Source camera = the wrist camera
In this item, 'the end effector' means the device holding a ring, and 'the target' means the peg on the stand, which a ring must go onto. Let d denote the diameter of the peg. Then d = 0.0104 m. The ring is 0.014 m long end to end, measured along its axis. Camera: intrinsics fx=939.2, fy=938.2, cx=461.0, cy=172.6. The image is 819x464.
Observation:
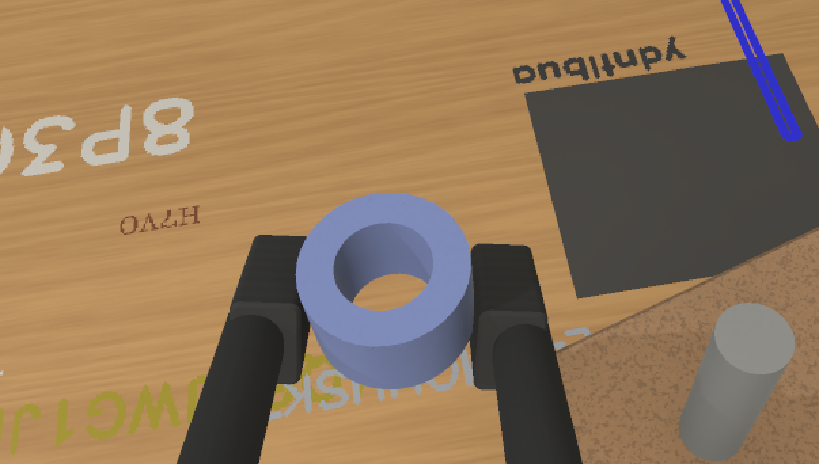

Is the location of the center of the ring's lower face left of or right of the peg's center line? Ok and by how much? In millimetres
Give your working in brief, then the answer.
Bottom at [395, 314], peg at [754, 337]
Gap along the axis ≈ 0.1 mm
Pushed straight on, it lands at [395, 314]
Its miss has a component of 359.7 px left
Scale that way ≈ 7.44 px/mm
Offset = 359.7 / 7.44 = 48.3 mm
So: left, 48.3 mm
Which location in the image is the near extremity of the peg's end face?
[755, 374]
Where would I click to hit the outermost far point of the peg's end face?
[753, 303]
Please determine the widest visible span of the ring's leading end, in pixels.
161 px
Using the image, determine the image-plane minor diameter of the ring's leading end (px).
143 px
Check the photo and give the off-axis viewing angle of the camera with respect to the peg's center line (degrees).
28°
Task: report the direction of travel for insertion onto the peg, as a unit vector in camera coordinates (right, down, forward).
[0.05, 0.57, 0.82]
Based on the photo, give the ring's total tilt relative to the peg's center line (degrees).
0°
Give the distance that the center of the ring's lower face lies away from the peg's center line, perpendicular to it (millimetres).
48.4 mm
